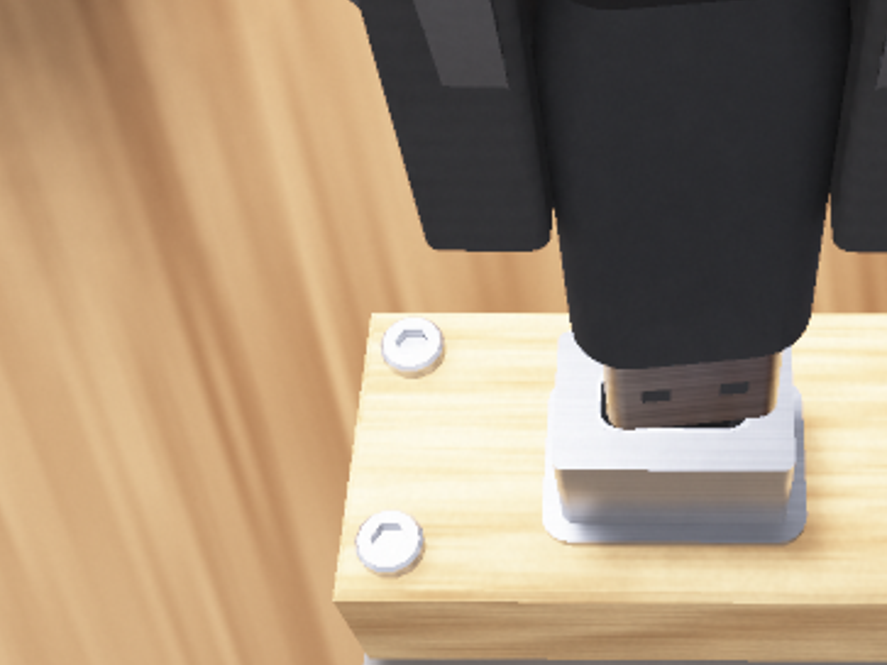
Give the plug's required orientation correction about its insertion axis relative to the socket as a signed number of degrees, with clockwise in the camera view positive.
7°

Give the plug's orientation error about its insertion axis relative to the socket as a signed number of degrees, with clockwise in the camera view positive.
-7°

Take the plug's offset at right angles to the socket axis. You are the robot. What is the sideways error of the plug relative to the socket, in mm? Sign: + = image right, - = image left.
+1.4 mm

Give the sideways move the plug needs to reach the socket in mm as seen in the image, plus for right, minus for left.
-1.4 mm

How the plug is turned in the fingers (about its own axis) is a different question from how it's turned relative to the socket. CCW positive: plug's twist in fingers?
+7°

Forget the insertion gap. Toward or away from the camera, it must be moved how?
Away from the camera

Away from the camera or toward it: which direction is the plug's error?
Toward the camera.

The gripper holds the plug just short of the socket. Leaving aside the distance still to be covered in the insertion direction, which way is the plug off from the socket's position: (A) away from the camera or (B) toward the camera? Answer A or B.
B
